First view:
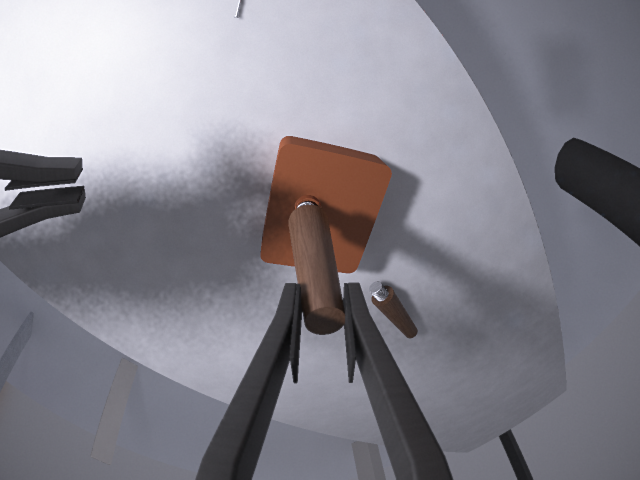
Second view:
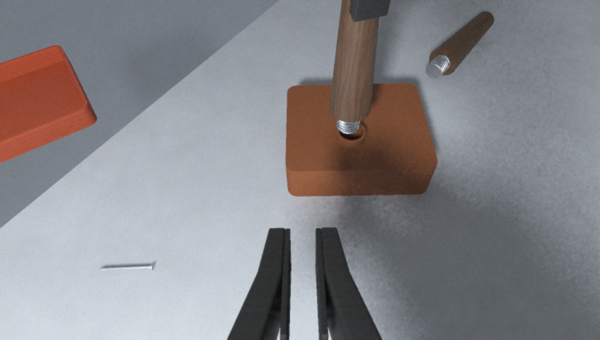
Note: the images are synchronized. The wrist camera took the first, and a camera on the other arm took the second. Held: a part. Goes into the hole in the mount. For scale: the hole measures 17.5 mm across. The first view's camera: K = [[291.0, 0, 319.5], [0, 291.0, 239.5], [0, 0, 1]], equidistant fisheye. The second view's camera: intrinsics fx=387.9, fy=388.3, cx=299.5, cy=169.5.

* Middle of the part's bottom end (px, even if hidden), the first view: (306, 211)
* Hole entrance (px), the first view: (308, 211)
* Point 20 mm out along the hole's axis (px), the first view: (310, 223)
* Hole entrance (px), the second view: (351, 130)
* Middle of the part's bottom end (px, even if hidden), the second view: (347, 126)
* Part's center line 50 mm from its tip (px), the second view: (354, 66)
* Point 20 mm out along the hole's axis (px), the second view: (353, 110)
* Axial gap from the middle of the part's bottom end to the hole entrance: 7.7 mm
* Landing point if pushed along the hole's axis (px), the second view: (347, 133)
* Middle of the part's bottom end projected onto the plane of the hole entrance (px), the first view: (305, 206)
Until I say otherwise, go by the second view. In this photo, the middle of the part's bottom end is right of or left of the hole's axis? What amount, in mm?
Left, 2.6 mm
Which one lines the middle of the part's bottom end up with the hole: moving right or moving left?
Right
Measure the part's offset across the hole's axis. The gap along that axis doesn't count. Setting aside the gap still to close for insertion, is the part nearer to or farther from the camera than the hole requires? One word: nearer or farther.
nearer
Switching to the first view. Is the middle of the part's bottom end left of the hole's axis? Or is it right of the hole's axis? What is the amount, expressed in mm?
Left, 1.4 mm
